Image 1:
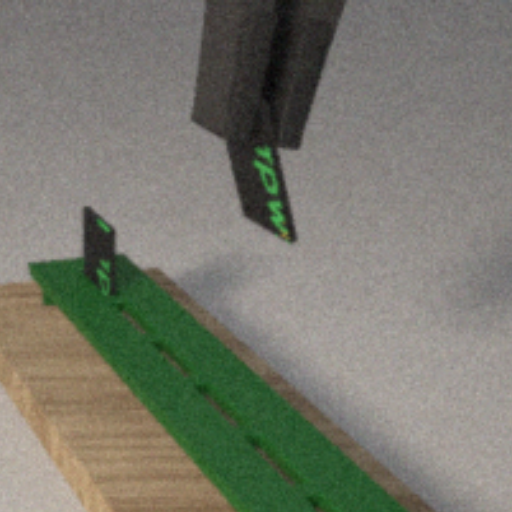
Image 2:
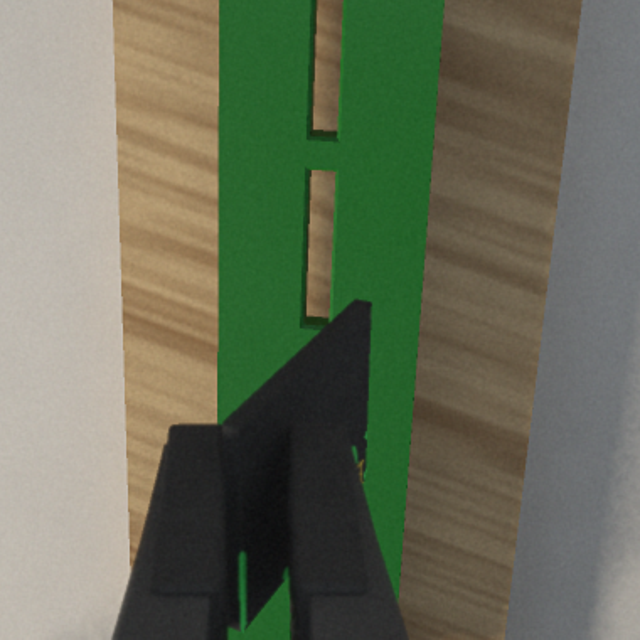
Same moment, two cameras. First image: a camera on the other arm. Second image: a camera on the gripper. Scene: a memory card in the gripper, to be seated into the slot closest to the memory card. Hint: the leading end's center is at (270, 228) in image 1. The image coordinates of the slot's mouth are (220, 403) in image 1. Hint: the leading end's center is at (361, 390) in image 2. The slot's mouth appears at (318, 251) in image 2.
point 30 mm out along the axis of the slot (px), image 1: (227, 284)
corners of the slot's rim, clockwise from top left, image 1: (193, 383), (208, 381), (250, 423), (234, 425)
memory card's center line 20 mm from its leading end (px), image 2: (286, 472)
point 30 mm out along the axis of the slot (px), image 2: (290, 342)
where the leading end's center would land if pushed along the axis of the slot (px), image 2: (386, 252)
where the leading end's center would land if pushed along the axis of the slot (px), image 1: (257, 396)
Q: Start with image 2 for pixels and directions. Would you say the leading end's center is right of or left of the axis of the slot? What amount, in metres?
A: 0.0099 m right
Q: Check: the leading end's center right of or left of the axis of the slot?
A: right
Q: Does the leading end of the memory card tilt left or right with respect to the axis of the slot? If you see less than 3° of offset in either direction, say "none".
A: right
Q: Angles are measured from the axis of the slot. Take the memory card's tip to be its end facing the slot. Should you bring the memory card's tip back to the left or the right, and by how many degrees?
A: The left, 17.9°
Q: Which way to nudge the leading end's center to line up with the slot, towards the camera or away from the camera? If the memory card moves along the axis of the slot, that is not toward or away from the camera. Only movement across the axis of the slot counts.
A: away
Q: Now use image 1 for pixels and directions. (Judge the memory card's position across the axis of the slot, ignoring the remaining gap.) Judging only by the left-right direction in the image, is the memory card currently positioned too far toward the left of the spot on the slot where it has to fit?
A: No
